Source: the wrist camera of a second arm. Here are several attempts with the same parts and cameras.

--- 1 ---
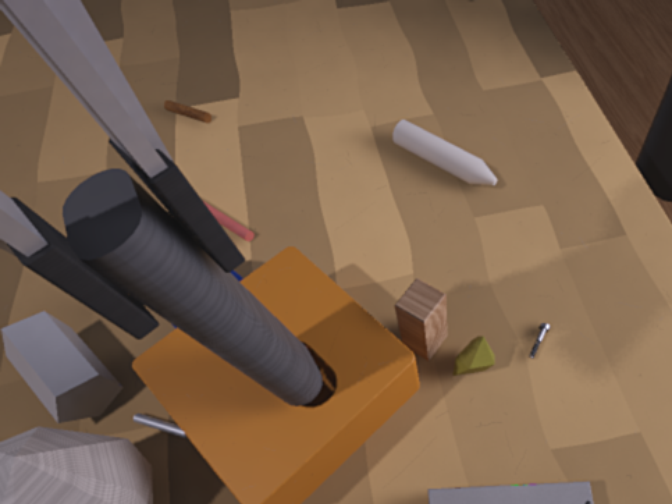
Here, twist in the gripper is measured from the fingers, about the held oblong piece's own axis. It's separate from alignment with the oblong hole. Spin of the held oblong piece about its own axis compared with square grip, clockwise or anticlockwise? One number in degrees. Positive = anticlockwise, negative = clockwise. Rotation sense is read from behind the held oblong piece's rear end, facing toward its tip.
-13
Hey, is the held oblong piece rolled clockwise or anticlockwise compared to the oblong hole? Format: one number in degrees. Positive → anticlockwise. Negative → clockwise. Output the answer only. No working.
-13
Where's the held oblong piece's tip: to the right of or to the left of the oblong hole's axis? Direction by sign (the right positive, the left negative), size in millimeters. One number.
-2.0
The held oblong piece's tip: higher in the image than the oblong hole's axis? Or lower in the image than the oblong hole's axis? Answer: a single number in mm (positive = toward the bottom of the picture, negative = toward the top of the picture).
0.7
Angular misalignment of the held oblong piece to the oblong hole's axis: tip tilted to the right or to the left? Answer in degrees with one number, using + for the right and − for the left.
11
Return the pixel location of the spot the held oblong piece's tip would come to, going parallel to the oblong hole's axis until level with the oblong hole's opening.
(296, 374)
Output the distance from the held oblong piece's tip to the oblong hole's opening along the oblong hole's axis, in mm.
3.0

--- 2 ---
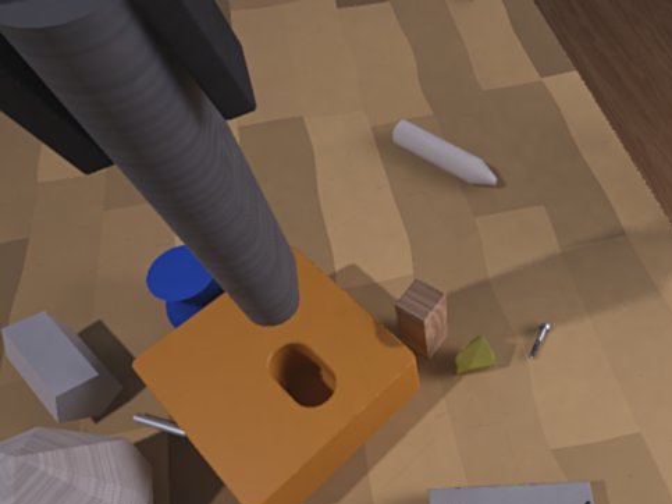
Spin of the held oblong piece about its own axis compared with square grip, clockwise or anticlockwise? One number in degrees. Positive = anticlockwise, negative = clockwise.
-7
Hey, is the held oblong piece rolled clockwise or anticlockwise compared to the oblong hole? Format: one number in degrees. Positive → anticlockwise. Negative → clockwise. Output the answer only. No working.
-34
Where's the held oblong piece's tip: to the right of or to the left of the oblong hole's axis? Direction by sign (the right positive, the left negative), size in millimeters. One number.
2.2
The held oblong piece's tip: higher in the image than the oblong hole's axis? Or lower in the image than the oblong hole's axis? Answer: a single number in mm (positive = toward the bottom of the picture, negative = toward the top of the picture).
-13.5
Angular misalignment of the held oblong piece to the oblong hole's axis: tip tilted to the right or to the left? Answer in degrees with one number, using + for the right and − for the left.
-2
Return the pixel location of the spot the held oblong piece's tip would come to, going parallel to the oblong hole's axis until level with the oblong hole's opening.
(310, 345)
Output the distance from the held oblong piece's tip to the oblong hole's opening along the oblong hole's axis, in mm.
51.4

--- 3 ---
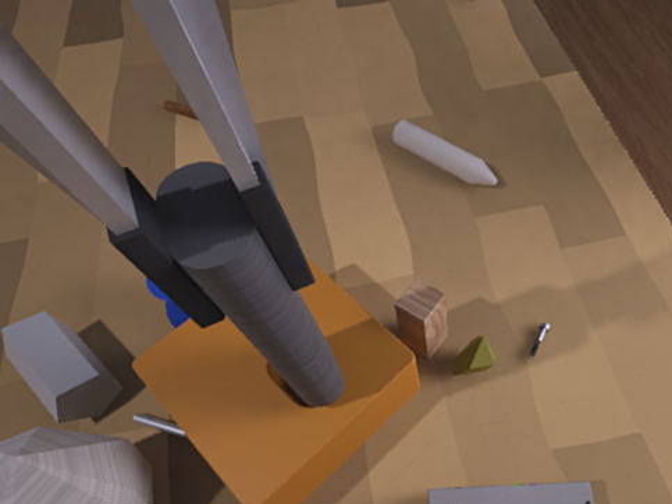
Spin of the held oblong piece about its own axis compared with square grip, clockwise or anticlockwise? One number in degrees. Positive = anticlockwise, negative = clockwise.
0
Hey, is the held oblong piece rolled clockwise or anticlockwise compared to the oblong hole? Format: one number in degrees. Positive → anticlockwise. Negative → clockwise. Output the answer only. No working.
-20
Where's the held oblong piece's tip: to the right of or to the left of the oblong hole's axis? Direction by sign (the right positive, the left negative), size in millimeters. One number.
7.8
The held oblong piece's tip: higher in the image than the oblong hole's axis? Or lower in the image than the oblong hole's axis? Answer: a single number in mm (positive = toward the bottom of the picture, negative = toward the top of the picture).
1.0
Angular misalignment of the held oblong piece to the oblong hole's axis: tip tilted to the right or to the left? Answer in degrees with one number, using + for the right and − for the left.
0
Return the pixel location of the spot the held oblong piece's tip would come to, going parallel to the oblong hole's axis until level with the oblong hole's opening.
(319, 375)
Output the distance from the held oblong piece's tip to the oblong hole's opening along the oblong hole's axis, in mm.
5.5

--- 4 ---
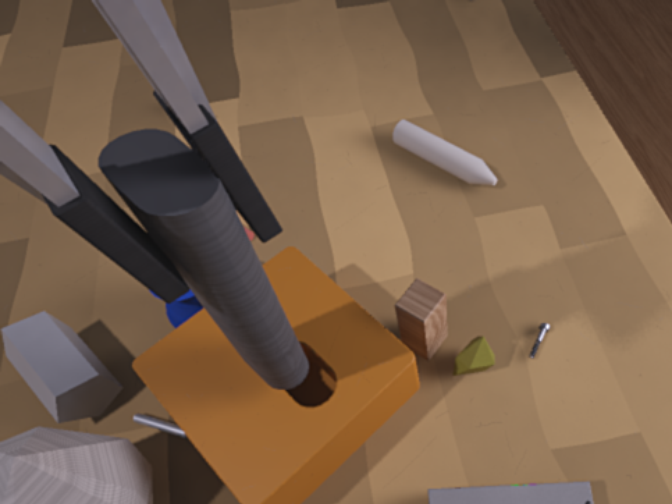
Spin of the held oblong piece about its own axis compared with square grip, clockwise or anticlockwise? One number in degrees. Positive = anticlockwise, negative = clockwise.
9
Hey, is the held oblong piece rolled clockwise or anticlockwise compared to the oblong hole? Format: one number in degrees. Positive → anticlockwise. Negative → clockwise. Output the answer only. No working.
2
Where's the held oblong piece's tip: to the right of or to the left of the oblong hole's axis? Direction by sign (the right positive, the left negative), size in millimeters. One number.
-9.2
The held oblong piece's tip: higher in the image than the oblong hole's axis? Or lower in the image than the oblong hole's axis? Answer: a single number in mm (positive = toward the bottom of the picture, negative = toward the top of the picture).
-3.1
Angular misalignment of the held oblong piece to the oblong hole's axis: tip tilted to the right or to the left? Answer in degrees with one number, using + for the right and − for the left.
-3
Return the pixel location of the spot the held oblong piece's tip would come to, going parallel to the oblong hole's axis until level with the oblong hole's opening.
(281, 366)
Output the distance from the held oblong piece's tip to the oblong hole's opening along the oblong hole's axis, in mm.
9.7

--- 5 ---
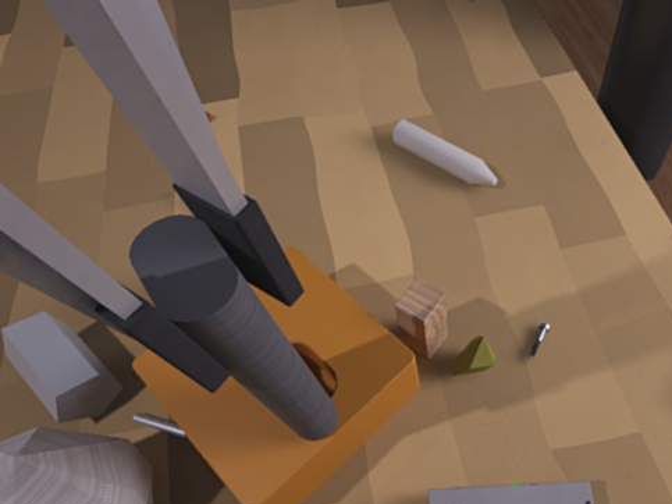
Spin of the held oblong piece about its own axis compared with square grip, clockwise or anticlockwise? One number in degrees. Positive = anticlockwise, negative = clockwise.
-20
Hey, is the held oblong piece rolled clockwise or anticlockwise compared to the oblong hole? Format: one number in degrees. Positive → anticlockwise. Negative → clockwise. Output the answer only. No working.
-8
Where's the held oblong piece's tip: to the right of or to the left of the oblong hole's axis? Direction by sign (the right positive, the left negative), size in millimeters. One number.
4.4
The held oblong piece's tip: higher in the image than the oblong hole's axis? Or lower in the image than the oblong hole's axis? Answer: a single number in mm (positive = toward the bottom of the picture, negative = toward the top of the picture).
14.8
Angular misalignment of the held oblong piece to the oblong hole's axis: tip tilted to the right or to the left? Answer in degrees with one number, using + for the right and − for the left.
1
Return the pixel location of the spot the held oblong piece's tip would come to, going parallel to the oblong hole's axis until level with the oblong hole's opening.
(307, 405)
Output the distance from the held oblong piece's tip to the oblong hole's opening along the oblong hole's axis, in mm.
0.6

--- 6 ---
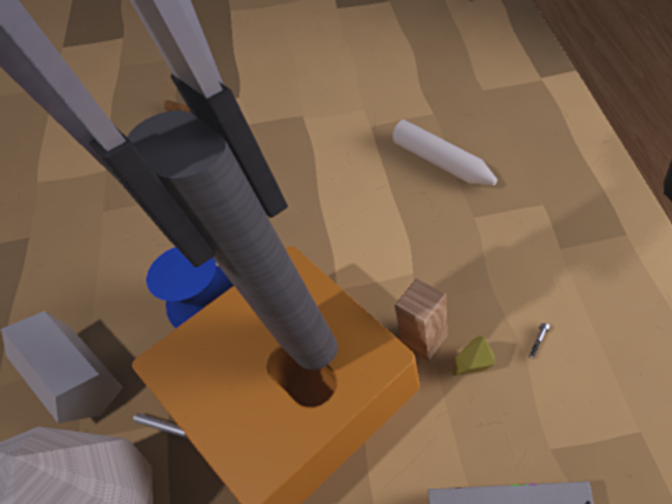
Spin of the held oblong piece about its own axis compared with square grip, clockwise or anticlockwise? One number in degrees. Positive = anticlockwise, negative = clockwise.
1
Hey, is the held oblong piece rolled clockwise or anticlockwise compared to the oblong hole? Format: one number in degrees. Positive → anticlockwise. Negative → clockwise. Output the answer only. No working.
0
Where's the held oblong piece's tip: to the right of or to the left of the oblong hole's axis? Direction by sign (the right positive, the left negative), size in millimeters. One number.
1.8
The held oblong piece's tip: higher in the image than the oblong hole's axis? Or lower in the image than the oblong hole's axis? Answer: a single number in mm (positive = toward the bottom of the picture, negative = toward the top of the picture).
-13.3
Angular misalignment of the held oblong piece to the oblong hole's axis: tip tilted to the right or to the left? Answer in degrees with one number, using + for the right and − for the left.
4
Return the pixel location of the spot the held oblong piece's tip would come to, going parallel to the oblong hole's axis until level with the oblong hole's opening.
(309, 345)
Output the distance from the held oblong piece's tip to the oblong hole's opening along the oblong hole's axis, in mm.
5.3

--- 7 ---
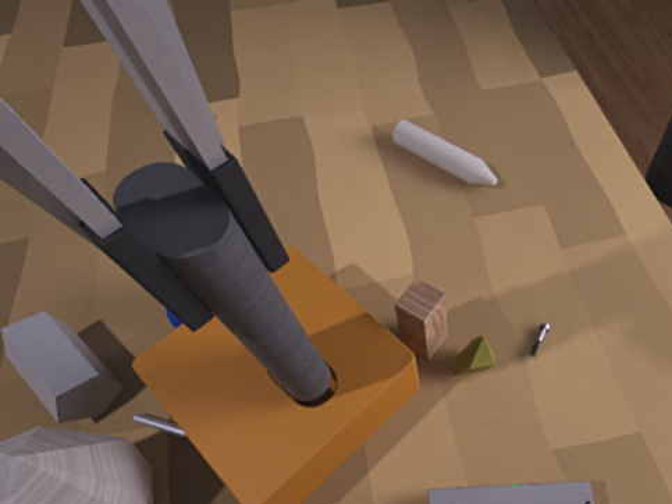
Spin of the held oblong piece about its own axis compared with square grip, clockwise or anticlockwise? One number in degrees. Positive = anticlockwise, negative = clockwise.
0
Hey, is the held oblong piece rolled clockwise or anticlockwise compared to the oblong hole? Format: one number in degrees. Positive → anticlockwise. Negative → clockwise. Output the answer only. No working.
0
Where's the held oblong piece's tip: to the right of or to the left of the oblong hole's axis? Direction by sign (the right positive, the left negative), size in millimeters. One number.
0.0
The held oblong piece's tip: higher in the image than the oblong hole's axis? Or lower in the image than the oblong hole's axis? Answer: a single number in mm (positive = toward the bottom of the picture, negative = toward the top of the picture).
0.0
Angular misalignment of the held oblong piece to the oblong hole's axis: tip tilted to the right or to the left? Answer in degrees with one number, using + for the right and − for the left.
0
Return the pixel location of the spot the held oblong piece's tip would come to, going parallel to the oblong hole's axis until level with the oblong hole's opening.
(301, 373)
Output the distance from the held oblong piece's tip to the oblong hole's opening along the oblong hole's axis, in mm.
5.9
